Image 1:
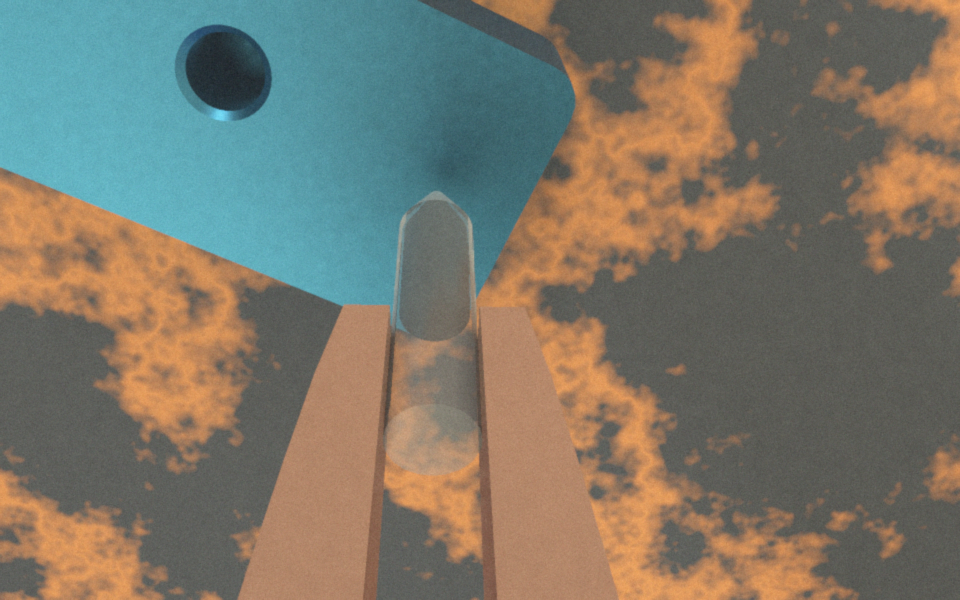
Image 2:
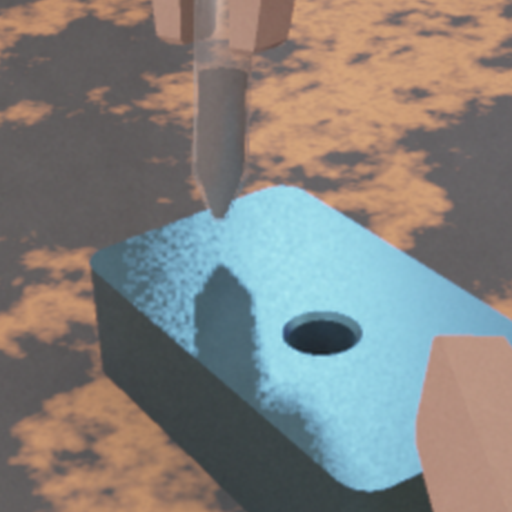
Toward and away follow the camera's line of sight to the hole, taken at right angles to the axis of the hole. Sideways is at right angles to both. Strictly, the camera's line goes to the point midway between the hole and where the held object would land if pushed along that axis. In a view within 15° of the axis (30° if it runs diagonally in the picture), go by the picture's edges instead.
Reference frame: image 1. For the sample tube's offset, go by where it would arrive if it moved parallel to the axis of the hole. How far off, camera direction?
0.7 mm too far from the camera.
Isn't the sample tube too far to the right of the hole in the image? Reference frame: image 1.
Yes
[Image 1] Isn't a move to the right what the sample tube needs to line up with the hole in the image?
No
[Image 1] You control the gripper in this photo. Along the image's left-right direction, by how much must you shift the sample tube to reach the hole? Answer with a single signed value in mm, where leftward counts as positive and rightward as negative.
+41.6 mm
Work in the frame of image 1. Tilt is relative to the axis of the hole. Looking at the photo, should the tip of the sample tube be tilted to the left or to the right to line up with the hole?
To the right.
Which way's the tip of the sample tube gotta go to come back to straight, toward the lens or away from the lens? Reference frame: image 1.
Away
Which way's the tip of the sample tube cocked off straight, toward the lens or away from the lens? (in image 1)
Toward
